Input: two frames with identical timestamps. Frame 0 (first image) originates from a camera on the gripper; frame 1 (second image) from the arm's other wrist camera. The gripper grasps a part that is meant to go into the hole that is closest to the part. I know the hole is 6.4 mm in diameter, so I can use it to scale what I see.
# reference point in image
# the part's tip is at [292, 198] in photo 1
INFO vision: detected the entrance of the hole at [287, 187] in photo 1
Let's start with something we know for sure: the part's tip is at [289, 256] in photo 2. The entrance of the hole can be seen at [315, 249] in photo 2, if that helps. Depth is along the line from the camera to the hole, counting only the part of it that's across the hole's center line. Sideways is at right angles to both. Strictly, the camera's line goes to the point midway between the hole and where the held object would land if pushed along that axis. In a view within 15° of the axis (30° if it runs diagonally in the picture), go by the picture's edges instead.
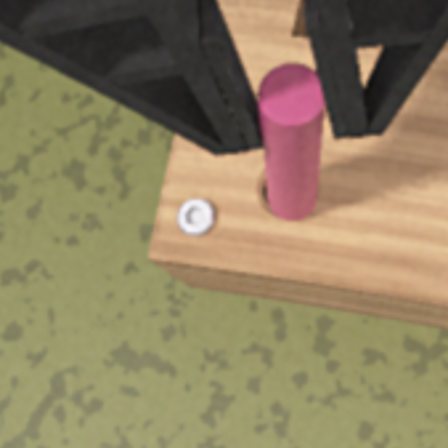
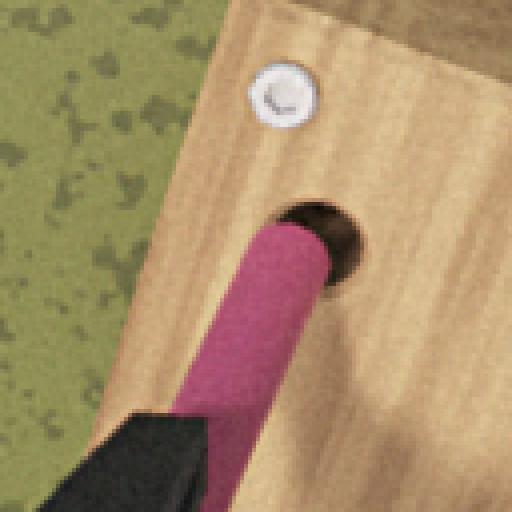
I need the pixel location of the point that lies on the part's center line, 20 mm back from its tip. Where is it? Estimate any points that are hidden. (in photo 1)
[292, 151]
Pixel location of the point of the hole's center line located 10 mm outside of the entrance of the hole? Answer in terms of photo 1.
[273, 163]
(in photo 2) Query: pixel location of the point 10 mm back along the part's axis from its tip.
[251, 341]
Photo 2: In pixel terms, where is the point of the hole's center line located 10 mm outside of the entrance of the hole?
[283, 314]
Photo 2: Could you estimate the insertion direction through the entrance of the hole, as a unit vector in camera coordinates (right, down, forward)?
[0.08, -0.50, 0.86]
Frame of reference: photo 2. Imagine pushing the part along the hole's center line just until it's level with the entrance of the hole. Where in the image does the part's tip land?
[290, 253]
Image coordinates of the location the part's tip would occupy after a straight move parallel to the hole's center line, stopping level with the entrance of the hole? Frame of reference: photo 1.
[293, 199]
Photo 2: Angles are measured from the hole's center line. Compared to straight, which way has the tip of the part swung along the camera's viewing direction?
Toward the camera
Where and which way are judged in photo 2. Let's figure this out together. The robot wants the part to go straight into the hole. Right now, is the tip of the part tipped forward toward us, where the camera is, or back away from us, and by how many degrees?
Forward toward us, 8 degrees.
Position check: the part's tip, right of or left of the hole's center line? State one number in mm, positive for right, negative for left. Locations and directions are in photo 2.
-1.3
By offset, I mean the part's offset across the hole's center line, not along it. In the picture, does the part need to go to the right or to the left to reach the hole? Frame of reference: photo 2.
It needs to go to the right.
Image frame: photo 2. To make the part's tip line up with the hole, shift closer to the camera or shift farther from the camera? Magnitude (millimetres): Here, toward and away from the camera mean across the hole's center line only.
1.1 mm closer
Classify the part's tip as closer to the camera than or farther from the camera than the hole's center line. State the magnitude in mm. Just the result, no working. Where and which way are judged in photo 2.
1.1 mm farther
